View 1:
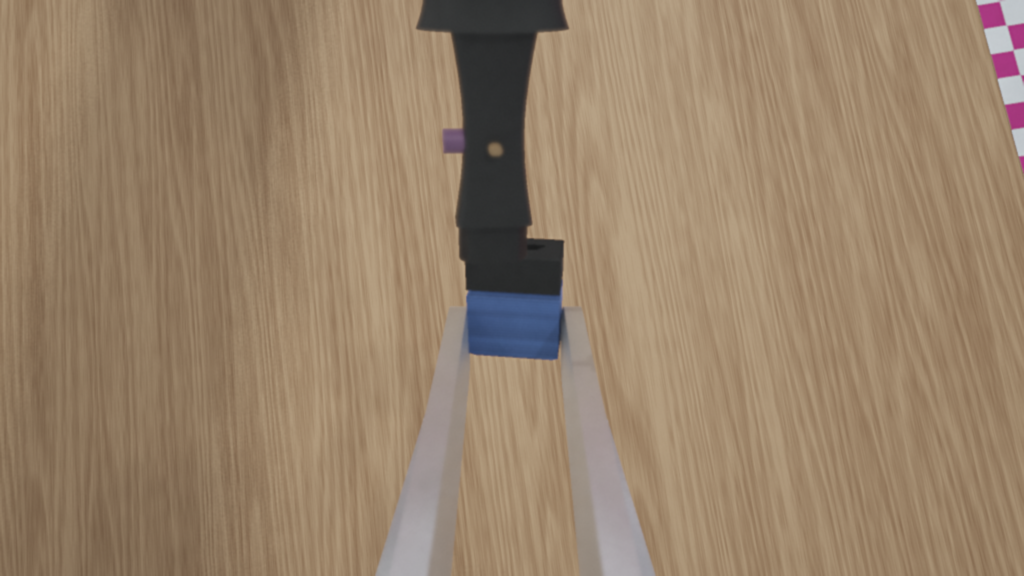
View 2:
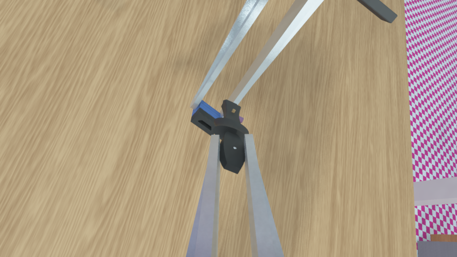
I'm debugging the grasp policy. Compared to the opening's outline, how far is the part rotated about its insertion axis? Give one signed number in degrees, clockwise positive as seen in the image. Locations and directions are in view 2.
-14°
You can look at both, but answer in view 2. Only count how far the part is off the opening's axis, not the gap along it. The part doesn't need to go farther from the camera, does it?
Yes, it does.
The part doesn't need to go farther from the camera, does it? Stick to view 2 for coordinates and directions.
Yes, it does.
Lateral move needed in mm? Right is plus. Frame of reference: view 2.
-16.3 mm
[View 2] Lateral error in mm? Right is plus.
16.3 mm
